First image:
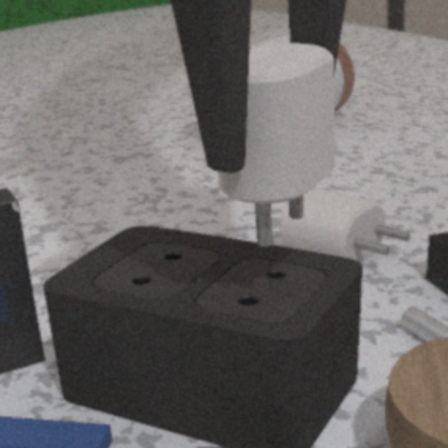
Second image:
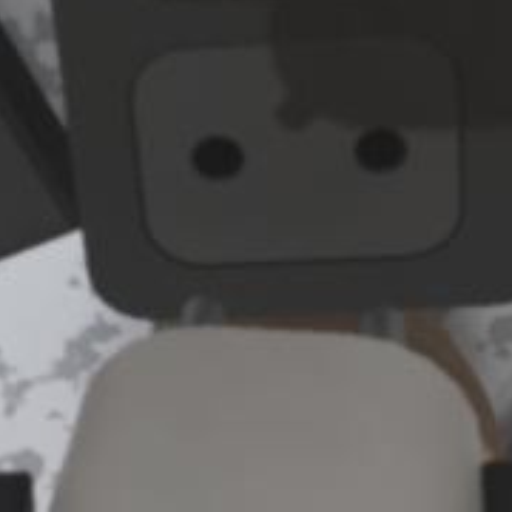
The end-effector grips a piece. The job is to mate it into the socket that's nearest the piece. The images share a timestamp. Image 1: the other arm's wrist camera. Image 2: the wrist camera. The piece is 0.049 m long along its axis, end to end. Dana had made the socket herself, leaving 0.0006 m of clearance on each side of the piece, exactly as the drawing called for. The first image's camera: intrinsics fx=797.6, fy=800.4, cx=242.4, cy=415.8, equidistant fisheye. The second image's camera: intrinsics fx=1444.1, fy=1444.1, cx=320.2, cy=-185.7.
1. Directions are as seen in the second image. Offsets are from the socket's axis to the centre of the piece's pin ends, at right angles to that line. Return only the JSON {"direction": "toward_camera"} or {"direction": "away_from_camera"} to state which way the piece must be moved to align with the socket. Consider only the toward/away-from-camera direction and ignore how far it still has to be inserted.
{"direction": "toward_camera"}

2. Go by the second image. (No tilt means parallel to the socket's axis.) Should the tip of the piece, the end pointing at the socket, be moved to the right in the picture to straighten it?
No

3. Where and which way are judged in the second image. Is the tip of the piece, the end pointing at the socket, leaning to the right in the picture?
Yes

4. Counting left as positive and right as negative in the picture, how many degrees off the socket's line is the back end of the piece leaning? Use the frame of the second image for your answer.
4.2°

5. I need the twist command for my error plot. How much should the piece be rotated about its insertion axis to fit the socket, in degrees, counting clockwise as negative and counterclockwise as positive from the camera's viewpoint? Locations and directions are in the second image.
3.5°
